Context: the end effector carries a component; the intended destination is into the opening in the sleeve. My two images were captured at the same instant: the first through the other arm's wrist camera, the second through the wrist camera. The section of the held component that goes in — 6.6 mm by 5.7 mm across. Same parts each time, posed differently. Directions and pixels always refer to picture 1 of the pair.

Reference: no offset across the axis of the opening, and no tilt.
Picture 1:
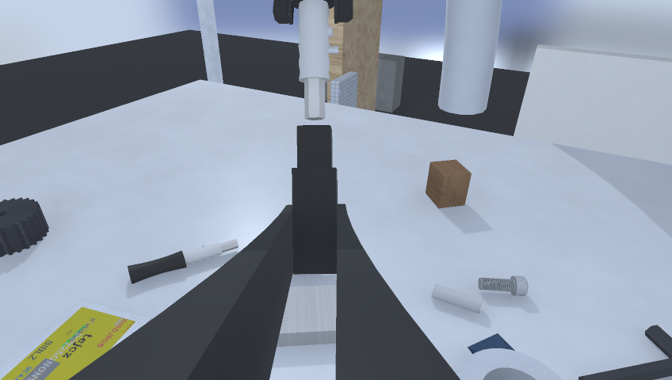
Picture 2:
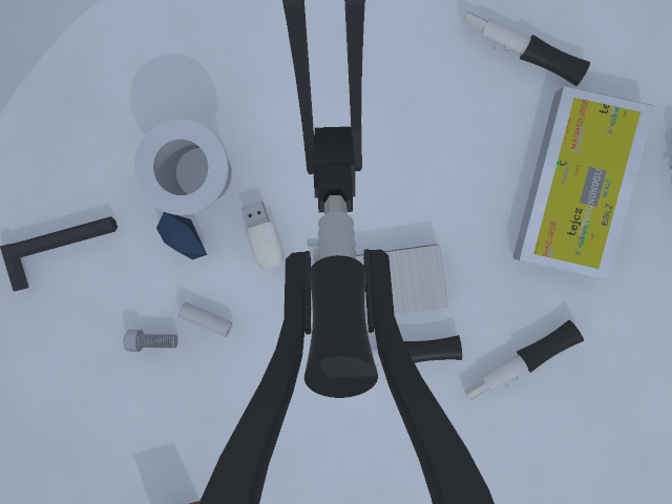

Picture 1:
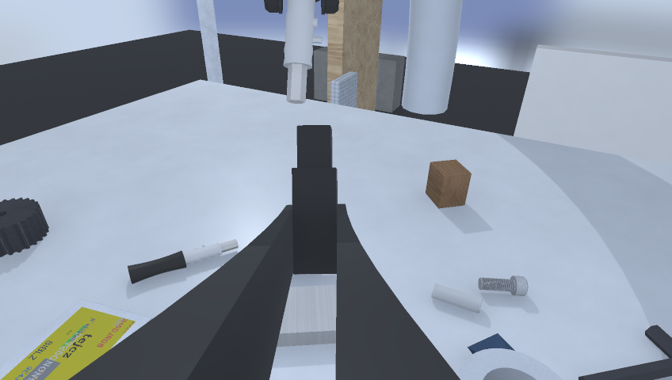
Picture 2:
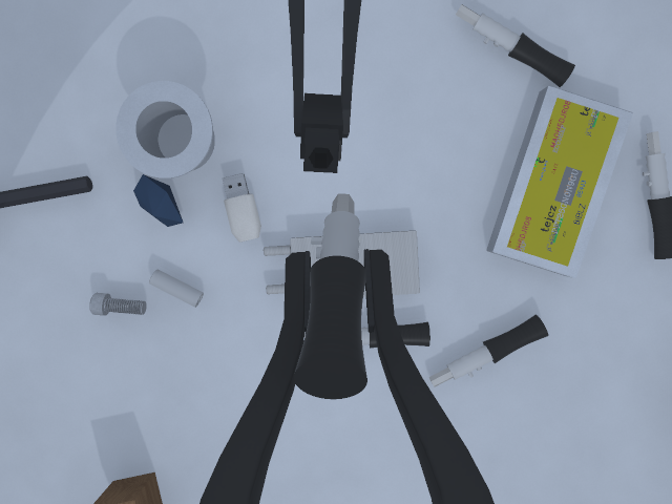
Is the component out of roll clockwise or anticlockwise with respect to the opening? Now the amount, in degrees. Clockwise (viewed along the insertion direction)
3° anticlockwise

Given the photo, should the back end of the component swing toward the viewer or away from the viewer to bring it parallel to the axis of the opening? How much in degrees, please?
1° toward

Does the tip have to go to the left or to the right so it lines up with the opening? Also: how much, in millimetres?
6.2 mm right

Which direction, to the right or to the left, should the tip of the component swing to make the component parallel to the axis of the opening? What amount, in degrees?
4° right

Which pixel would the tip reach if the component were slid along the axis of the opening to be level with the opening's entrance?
[296, 131]

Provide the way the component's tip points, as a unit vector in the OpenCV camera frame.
[-0.05, 1.00, 0.00]

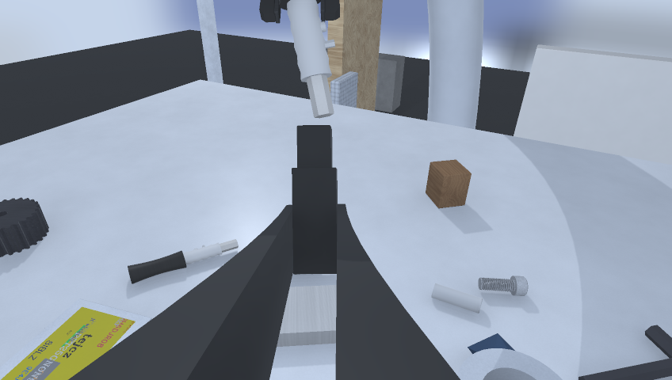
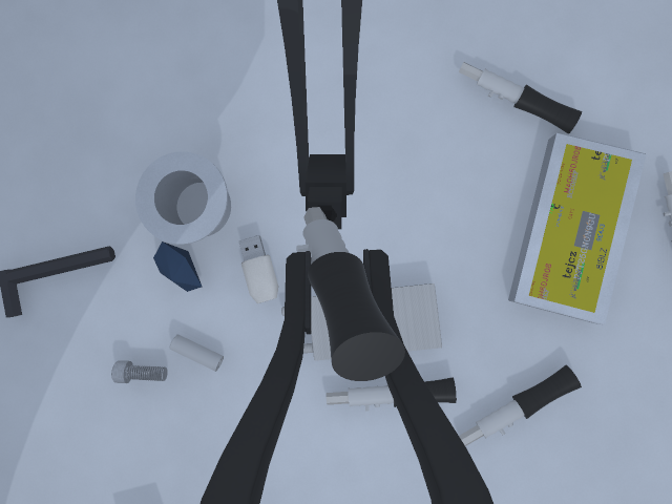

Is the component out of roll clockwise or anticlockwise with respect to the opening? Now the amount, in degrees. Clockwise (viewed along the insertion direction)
1° anticlockwise

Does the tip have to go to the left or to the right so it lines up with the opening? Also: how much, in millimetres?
3.0 mm left

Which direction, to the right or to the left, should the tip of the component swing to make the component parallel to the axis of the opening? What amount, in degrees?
11° left

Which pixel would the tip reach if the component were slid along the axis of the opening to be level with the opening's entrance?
[324, 126]

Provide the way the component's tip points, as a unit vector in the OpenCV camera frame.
[0.20, 0.98, 0.02]

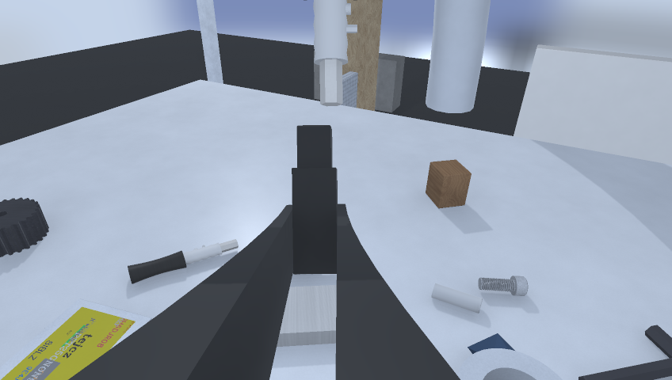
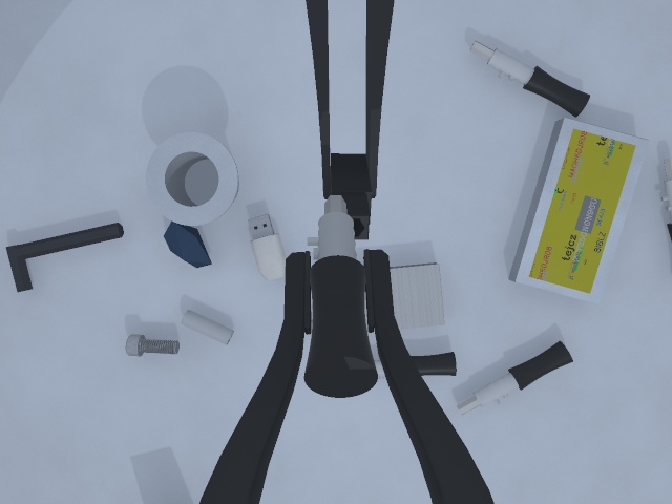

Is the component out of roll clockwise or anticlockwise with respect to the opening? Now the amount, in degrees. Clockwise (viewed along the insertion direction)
0°

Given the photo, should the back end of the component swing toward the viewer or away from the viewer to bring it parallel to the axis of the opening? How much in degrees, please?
0°

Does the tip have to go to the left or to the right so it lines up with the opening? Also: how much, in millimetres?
5.1 mm left

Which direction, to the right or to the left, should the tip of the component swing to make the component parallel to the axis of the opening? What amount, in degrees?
0°

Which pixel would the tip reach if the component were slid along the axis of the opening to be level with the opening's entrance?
[331, 121]

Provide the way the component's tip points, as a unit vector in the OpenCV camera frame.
[0.01, 1.00, 0.02]

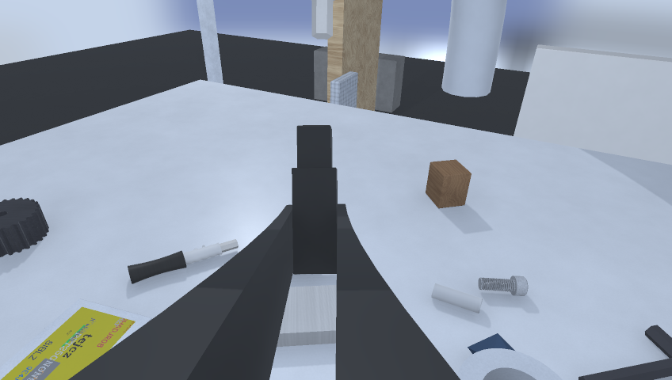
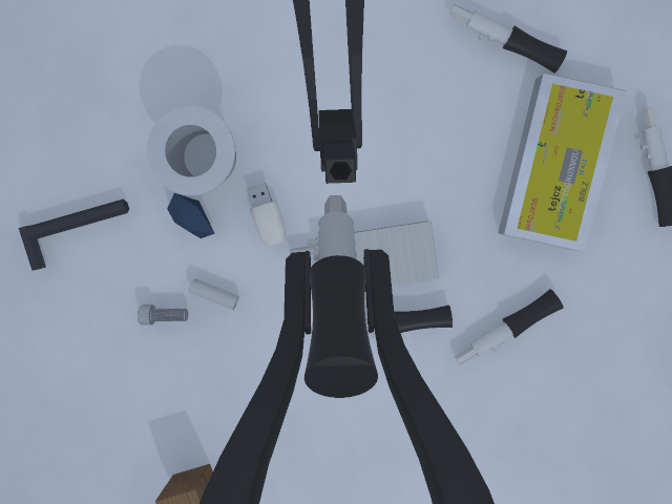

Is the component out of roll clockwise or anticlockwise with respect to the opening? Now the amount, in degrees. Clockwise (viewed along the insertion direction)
0°

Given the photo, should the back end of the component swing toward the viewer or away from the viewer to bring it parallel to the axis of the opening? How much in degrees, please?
1° away

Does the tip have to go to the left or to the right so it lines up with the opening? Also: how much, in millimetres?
2.6 mm left

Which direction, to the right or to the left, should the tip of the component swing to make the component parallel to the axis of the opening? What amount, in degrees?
1° right

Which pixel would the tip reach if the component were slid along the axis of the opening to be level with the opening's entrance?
[323, 125]

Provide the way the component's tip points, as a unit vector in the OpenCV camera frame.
[-0.01, 1.00, 0.03]

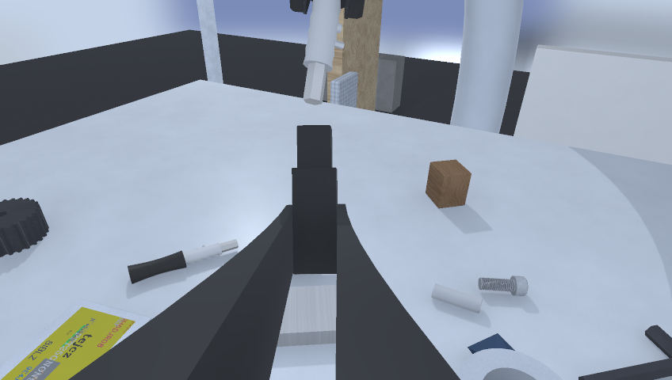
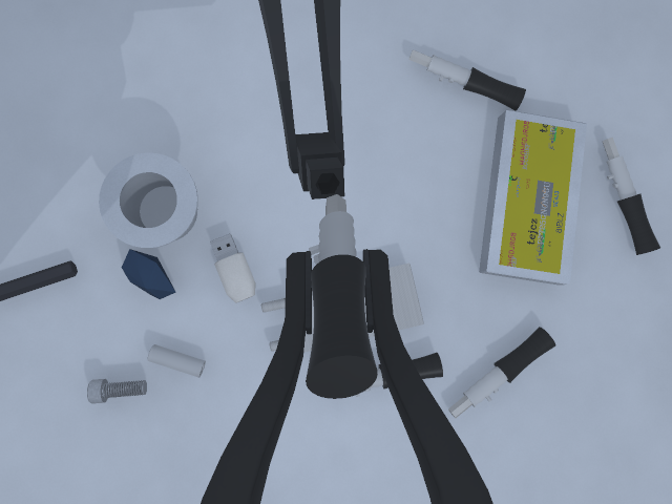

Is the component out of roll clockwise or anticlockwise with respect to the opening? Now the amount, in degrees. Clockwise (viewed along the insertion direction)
21° anticlockwise

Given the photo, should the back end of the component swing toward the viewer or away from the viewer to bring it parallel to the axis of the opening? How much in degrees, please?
8° toward

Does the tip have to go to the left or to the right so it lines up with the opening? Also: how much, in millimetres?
0.7 mm right

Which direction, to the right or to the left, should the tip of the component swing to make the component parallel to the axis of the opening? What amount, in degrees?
9° right

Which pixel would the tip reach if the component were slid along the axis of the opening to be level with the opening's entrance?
[312, 128]

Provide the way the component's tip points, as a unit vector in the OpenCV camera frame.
[-0.13, 0.98, -0.12]
